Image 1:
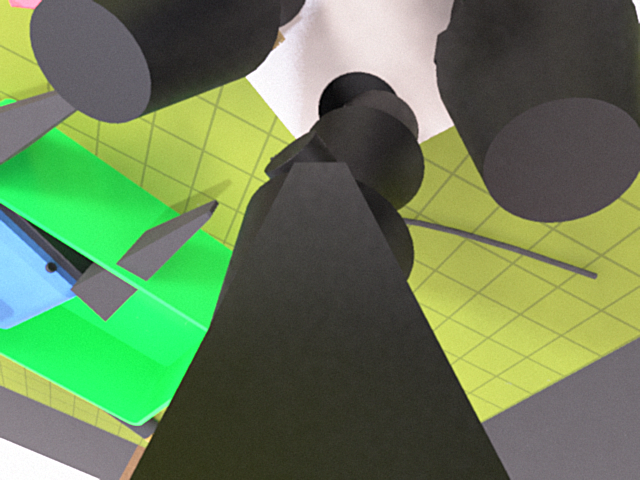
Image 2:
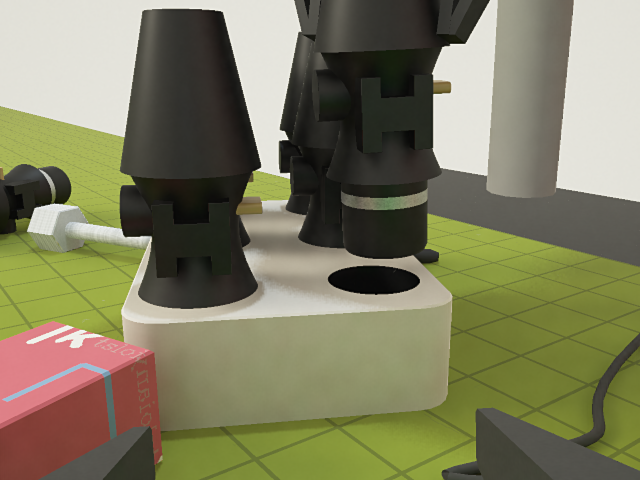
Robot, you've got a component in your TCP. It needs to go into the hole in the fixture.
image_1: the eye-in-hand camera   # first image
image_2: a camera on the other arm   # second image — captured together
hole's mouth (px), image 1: (359, 113)
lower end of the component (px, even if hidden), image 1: (377, 129)
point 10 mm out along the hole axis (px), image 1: (353, 129)
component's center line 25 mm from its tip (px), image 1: (358, 172)
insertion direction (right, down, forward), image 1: [0.24, -0.64, 0.73]
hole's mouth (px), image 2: (373, 279)
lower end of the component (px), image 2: (385, 246)
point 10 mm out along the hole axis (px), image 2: (374, 245)
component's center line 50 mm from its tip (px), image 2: (381, 67)
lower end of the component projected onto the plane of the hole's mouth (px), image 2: (384, 272)
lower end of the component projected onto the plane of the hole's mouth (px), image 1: (381, 116)
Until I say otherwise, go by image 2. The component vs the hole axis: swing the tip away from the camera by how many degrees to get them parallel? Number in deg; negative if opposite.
-2.2
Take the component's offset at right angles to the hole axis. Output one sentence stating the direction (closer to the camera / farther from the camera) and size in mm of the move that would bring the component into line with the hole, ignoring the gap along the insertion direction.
Move it 6.2 mm closer to the camera.
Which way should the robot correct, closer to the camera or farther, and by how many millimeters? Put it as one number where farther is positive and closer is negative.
-6.2 mm
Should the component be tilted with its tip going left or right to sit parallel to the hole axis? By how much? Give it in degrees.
left, 2.4°
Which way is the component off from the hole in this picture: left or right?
right
